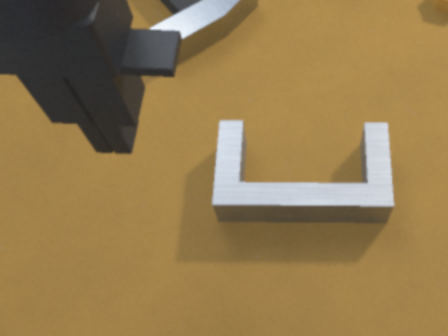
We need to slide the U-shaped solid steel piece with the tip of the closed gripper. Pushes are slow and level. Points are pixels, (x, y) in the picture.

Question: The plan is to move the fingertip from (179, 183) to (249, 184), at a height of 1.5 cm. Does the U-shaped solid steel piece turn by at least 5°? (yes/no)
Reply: no
